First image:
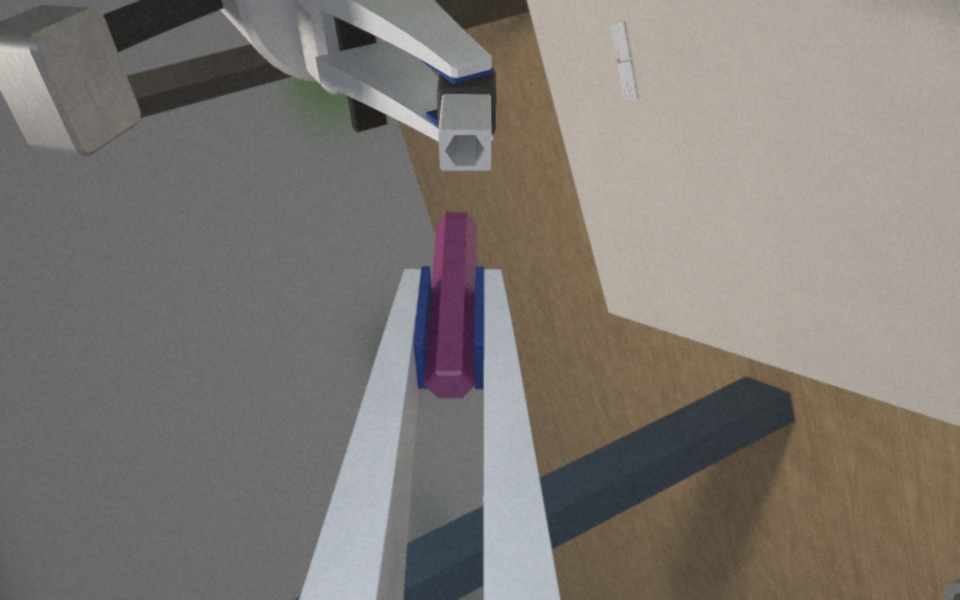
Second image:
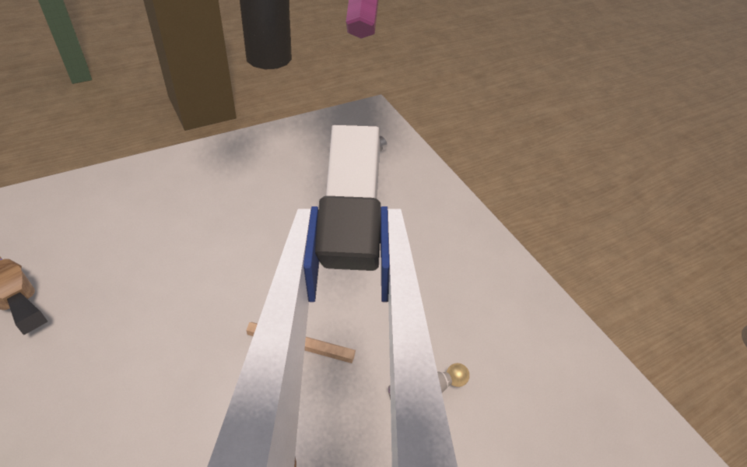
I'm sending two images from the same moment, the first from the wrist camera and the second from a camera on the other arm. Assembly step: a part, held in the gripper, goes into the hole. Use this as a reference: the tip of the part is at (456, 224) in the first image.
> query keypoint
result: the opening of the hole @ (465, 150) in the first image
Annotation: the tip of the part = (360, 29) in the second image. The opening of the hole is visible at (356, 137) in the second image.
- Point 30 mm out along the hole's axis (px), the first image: (462, 221)
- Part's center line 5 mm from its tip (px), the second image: (362, 14)
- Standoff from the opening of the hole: 32 mm
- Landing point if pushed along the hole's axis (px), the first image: (460, 146)
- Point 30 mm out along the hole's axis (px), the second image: (363, 39)

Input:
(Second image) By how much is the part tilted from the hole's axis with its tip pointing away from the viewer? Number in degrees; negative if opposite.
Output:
0
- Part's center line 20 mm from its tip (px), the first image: (453, 288)
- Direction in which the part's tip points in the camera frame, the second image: [-0.10, 0.96, -0.27]
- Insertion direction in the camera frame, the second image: [-0.06, 0.96, -0.28]
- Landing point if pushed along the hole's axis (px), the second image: (352, 135)

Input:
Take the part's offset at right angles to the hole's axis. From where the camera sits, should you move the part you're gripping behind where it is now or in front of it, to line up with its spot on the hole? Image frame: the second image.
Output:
Behind

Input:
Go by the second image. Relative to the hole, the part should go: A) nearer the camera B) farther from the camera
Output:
B
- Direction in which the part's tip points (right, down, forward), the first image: [0.01, -0.72, 0.69]

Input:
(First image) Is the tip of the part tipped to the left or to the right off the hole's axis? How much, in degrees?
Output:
0°

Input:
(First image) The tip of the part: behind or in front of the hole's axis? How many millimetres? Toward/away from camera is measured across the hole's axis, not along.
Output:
In front, 1 mm

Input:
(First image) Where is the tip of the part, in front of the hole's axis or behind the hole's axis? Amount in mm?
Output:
In front, 1 mm

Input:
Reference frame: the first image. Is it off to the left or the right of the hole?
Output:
left
